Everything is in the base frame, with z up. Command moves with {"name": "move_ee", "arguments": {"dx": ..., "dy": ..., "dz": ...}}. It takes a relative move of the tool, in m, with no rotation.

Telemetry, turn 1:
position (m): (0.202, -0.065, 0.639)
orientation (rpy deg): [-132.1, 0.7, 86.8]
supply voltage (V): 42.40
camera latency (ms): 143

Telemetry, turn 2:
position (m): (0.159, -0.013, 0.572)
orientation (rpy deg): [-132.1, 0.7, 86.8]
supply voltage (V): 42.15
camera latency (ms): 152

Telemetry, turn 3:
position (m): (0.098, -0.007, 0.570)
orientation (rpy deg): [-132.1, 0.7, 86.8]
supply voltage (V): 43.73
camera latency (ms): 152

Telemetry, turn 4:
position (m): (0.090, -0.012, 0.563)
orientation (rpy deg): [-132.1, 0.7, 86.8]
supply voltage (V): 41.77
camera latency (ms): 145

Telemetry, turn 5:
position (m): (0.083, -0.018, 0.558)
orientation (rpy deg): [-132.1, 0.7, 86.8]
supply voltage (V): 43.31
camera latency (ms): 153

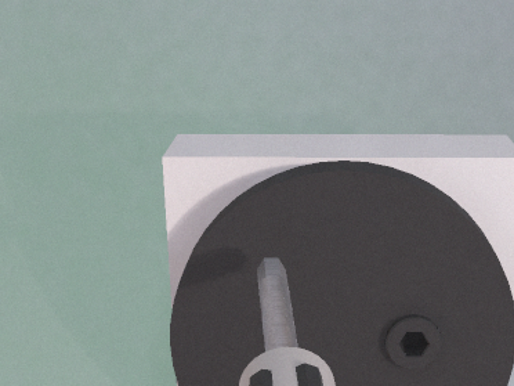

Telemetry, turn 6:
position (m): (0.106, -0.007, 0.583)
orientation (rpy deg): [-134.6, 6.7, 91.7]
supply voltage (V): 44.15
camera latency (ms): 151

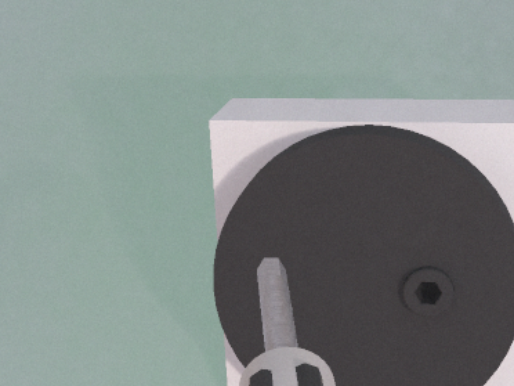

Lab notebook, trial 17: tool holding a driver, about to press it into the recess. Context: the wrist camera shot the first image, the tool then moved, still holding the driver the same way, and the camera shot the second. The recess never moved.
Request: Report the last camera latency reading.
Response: 151 ms
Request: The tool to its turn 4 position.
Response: {"name": "move_ee", "arguments": {"dx": -0.016, "dy": -0.005, "dz": -0.020}}
